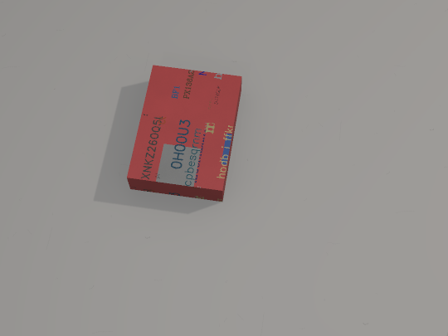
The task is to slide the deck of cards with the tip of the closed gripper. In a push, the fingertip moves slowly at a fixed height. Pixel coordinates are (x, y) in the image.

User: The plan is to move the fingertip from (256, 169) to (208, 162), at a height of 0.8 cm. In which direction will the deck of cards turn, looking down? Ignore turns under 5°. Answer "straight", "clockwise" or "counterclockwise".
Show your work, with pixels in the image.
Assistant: In the image, it goes mostly left.
The center of mass is at (186, 131).
The push's line passes below the center of mass.
Pushing left, below the center of mass, turns it clockwise.
Answer: clockwise
